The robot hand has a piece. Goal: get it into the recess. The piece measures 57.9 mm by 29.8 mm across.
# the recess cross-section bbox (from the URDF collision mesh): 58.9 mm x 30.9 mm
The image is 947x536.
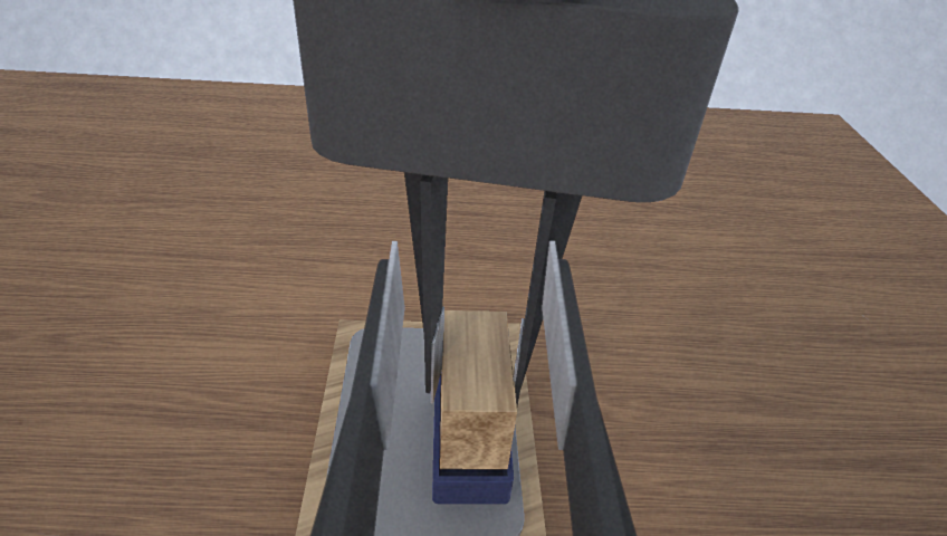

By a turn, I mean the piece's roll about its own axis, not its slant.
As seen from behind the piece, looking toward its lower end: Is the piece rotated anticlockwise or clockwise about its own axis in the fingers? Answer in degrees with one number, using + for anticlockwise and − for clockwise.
11
